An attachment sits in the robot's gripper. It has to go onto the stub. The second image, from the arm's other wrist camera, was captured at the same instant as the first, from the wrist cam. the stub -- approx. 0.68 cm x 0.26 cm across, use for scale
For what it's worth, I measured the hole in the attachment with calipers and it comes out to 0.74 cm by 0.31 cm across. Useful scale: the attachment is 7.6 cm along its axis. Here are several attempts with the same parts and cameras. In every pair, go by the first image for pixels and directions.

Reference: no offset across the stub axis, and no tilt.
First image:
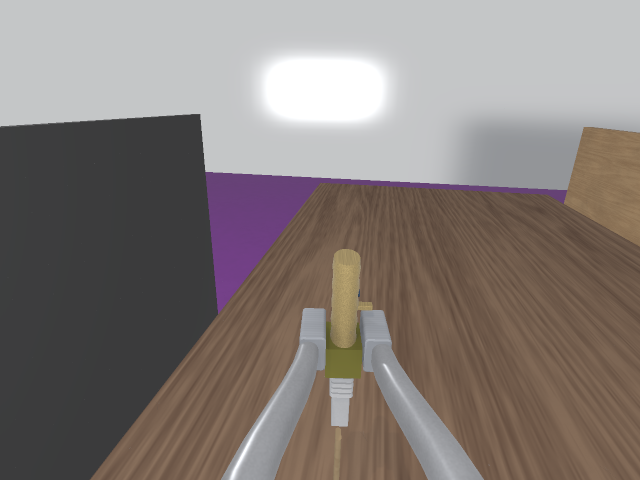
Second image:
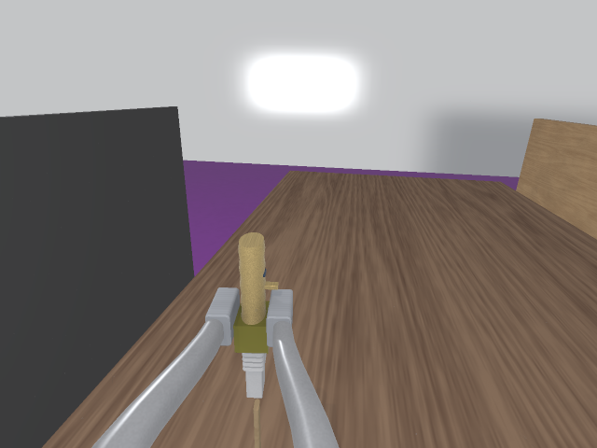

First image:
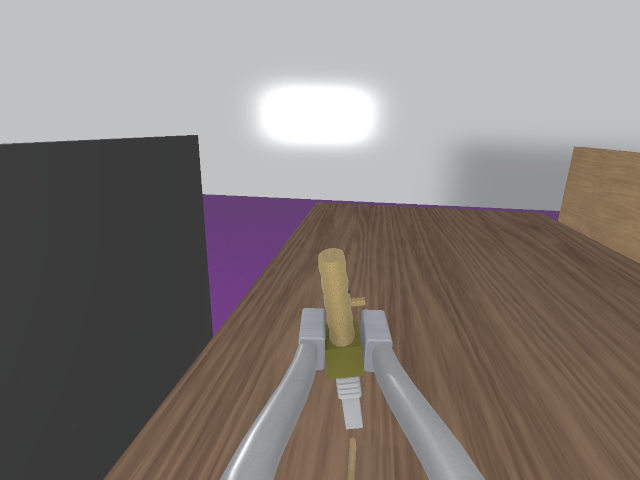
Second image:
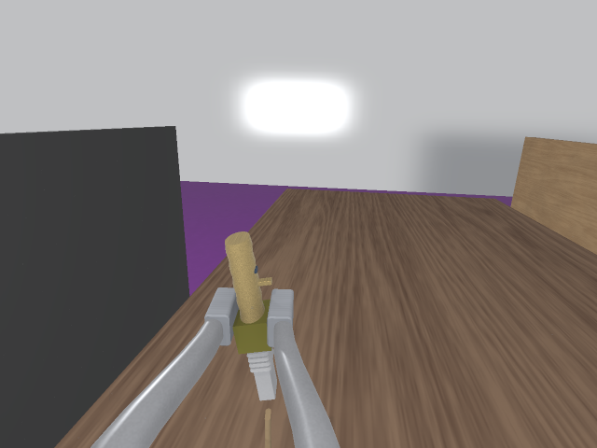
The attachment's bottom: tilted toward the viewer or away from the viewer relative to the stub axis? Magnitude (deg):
away, 2°
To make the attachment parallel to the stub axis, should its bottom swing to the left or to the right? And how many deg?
left, 9°
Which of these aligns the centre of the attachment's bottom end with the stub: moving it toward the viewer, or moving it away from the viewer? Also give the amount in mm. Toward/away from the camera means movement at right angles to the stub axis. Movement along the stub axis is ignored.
toward, 3.7 mm
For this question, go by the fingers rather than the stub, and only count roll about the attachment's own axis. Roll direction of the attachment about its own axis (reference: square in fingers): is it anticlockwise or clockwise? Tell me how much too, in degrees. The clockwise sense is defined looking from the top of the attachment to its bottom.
0°
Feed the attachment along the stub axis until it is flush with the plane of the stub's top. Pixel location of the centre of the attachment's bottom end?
(352, 436)
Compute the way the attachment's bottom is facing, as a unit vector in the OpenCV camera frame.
[0.14, 0.94, 0.30]
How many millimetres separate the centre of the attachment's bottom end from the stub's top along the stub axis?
9.9 mm

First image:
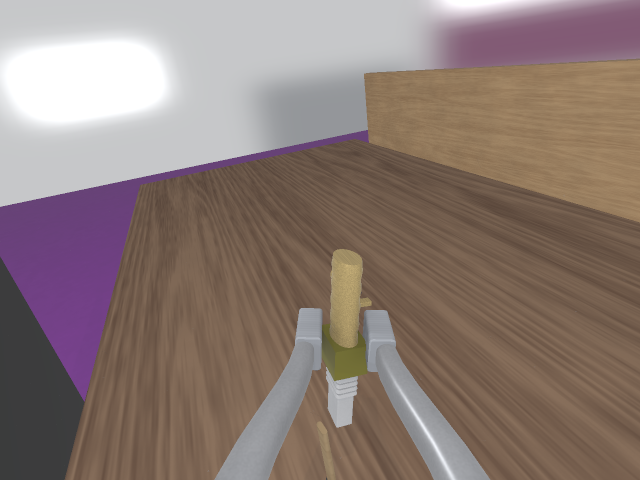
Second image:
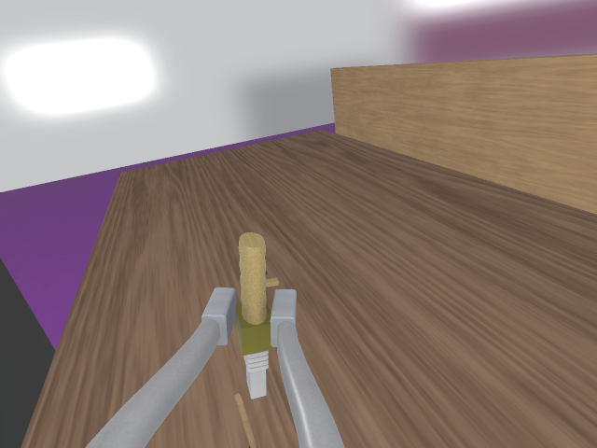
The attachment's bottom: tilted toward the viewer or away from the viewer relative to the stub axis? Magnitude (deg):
toward, 4°
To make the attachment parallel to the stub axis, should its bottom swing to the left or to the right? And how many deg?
right, 9°
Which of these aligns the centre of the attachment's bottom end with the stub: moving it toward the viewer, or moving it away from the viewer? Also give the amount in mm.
toward, 3.3 mm
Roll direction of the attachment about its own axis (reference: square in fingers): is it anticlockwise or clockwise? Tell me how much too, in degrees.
anticlockwise, 20°
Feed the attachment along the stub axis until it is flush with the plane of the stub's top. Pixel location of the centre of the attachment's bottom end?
(339, 417)
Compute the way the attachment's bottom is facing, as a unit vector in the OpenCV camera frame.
[-0.02, 0.94, 0.35]
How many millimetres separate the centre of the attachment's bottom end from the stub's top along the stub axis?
0.9 mm

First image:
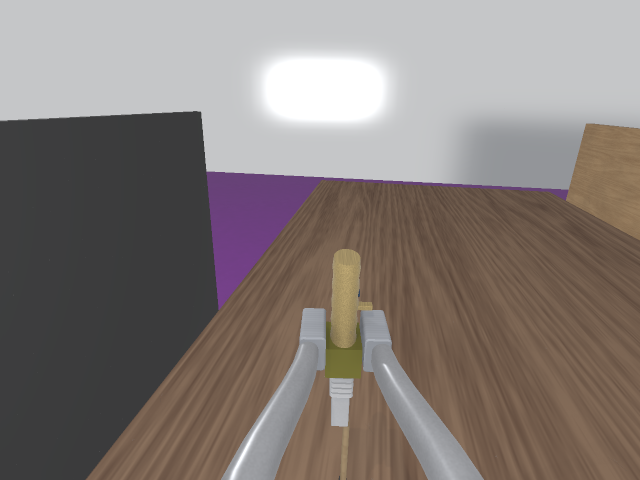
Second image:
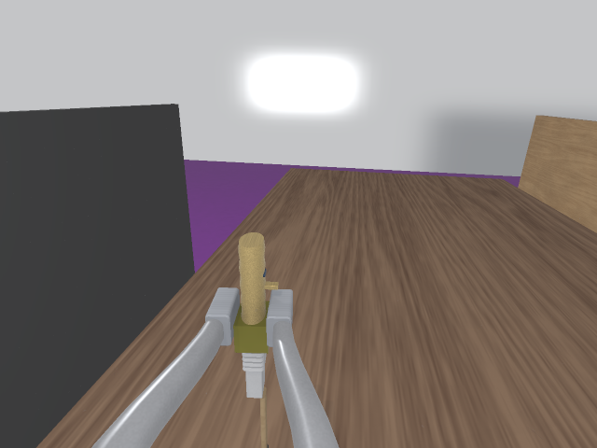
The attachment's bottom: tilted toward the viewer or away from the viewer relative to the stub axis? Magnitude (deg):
0°
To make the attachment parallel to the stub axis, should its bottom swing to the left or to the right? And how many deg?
0°
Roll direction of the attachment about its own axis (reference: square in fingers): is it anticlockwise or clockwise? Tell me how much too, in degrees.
0°
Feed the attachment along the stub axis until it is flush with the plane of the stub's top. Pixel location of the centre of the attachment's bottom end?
(338, 420)
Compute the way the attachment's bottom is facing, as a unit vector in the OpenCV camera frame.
[-0.02, 0.94, 0.35]
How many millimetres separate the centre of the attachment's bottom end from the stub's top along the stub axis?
2.5 mm
